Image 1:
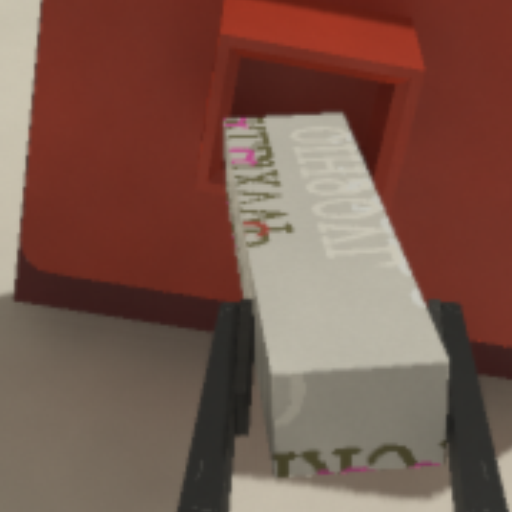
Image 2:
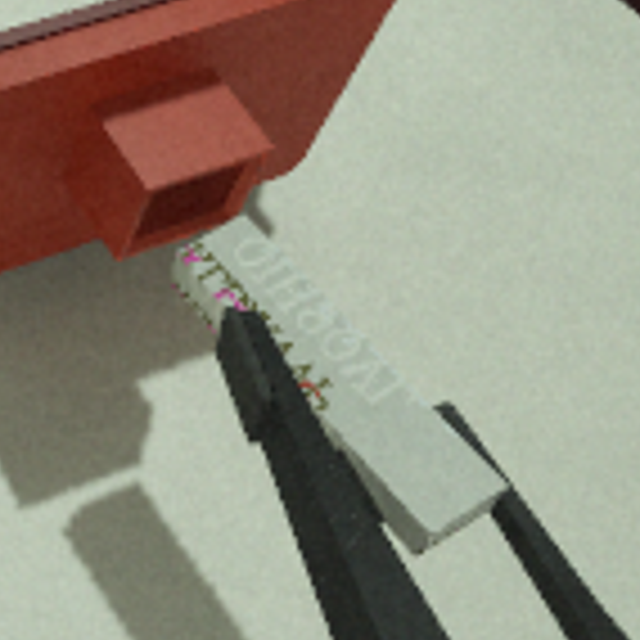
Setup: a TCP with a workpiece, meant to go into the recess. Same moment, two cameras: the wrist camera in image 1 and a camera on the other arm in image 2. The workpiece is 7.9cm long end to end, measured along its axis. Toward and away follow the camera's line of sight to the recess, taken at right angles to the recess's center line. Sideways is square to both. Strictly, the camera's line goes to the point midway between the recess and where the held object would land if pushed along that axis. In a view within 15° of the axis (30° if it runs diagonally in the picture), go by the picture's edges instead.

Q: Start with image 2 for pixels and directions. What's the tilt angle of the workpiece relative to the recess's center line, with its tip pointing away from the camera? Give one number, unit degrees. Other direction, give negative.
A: 0

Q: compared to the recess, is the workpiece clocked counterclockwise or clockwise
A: counterclockwise

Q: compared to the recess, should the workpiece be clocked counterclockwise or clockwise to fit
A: clockwise

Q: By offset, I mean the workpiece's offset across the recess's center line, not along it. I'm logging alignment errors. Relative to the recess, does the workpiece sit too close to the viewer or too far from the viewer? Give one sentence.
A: It sits too close to the viewer.

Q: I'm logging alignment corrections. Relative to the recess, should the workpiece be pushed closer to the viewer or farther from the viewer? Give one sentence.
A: It should be pushed farther from the viewer.

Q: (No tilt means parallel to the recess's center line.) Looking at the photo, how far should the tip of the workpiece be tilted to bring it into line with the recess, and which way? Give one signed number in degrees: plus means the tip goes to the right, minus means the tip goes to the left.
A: 7°

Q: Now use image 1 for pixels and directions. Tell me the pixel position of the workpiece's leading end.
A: [284, 155]

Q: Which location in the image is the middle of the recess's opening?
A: [307, 132]

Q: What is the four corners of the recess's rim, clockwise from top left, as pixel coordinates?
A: [240, 60], [396, 88], [370, 199], [220, 173]

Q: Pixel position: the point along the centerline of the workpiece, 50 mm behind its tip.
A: [325, 298]

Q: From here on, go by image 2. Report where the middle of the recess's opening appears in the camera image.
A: [193, 206]

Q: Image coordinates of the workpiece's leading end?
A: [206, 248]

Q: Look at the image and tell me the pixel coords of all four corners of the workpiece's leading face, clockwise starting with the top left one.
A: [175, 252], [244, 212], [237, 244], [170, 283]

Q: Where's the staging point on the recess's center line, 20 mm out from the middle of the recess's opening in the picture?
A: [240, 272]

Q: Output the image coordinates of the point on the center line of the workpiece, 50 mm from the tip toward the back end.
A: [359, 413]

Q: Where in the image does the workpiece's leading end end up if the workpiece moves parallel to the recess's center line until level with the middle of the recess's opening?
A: [179, 210]

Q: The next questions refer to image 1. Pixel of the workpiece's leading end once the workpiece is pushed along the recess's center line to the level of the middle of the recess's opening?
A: [284, 126]

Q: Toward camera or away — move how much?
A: 1 mm away from the camera.

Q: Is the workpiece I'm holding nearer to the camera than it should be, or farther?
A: It's nearer than it should be.

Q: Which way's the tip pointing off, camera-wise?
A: Away from the camera.
